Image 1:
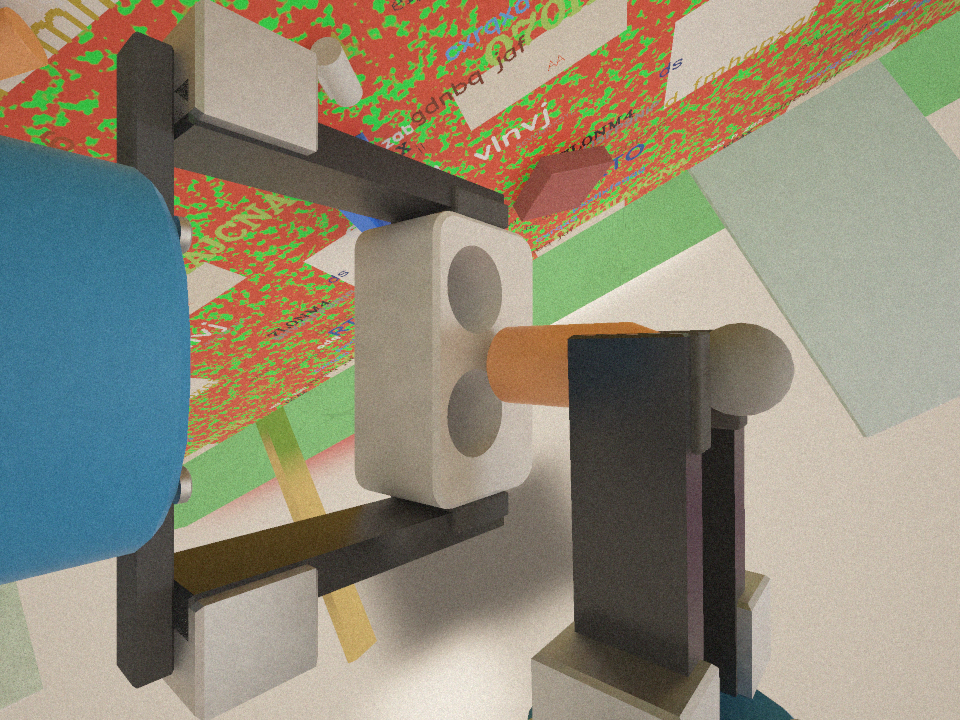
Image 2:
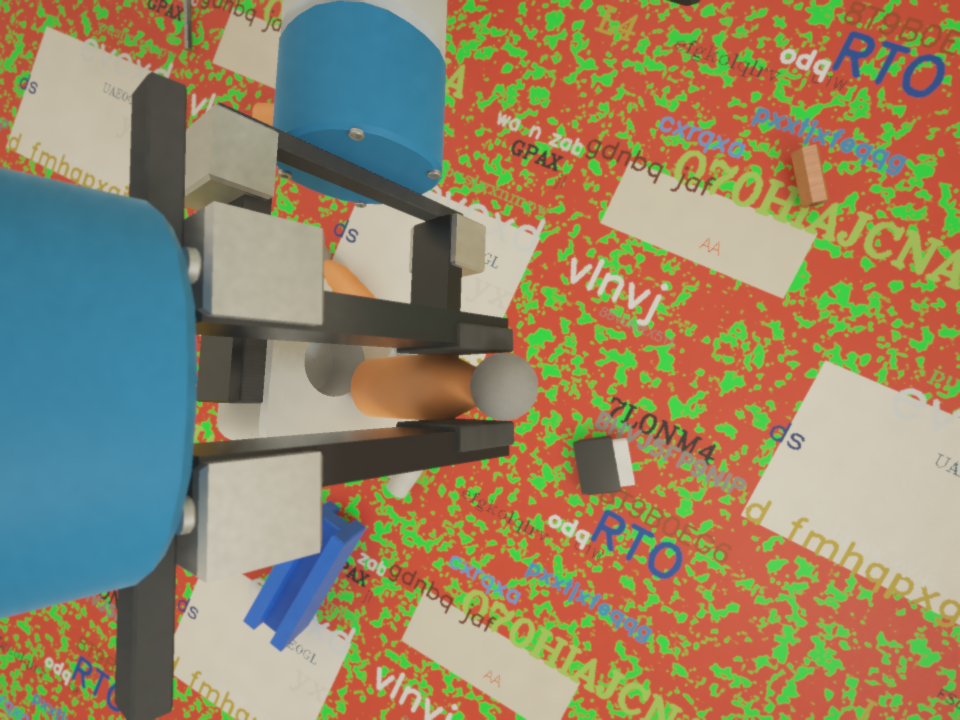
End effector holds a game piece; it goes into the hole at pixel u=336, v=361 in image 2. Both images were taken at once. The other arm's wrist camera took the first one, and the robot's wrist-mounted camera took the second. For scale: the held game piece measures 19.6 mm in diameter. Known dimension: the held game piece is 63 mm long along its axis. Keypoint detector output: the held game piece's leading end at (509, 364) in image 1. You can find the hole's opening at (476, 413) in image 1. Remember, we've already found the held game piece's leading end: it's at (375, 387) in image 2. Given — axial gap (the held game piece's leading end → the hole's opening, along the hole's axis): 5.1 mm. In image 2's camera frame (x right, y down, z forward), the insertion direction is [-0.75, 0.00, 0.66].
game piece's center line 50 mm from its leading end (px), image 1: (714, 368)
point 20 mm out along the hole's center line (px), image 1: (544, 418)
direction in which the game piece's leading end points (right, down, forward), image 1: [-0.76, -0.01, 0.65]
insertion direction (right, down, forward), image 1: [-0.79, 0.00, 0.62]
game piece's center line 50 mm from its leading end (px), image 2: (490, 386)
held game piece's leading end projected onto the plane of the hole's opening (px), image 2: (365, 386)
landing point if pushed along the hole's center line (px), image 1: (493, 364)
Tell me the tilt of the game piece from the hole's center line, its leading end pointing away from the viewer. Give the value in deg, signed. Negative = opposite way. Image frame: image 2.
0
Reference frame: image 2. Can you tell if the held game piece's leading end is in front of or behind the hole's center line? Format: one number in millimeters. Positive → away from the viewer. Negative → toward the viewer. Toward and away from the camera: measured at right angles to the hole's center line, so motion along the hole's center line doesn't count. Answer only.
12
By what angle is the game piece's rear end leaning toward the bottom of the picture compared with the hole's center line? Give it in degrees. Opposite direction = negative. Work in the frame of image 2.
-2
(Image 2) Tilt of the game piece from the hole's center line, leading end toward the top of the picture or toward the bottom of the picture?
down
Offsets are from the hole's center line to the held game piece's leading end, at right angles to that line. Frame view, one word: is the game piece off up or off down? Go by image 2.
down
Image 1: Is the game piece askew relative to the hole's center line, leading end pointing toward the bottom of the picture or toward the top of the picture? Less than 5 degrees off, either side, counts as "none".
none
